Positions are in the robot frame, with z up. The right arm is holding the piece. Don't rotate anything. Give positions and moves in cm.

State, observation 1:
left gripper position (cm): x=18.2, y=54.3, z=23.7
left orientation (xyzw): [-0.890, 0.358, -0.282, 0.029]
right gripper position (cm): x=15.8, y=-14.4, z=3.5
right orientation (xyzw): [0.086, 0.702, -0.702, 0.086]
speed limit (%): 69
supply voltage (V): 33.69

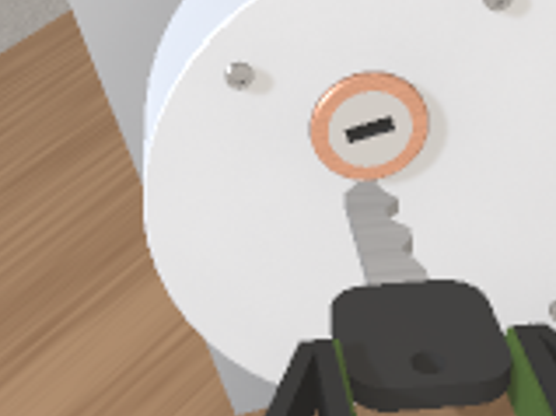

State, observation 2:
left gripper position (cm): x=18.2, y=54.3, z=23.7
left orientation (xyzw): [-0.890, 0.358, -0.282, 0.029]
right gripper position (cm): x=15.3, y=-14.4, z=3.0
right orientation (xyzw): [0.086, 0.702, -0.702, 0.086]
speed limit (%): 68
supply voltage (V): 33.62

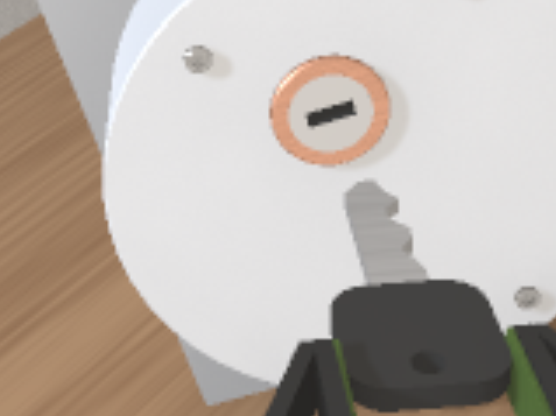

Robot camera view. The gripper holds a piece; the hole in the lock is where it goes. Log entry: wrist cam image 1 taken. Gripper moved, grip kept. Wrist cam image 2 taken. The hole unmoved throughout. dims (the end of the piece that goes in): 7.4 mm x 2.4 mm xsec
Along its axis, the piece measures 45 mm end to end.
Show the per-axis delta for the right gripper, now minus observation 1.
x=-0.5, y=0.0, z=-0.5
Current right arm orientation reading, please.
[0.086, 0.702, -0.702, 0.086]
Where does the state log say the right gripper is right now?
x=15.3, y=-14.4, z=3.0
